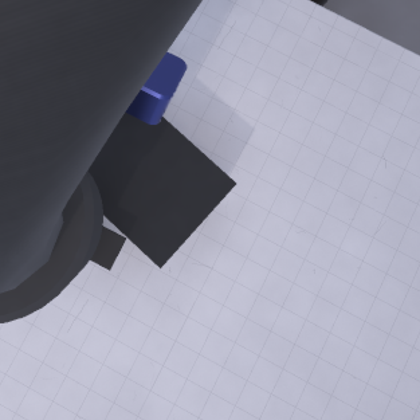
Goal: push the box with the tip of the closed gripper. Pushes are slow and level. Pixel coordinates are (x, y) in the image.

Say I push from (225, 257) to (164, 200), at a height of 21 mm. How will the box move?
It slides along with almost no turn.
